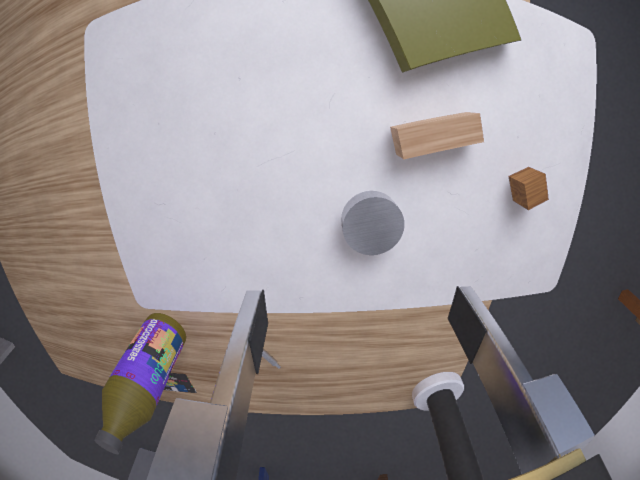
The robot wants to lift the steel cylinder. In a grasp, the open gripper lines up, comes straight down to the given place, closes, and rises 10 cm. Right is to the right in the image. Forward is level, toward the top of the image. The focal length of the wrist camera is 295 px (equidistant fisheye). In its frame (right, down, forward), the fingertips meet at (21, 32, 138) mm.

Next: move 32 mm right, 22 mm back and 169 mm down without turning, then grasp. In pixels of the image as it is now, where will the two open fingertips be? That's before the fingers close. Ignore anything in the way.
(325, 219) and (413, 219)

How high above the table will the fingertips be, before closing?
4 mm

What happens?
It's held firmly, and lifts cleanly.

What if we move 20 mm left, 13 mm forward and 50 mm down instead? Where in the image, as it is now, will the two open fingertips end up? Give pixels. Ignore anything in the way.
(245, 239) and (396, 238)

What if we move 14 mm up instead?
(261, 326) and (461, 320)
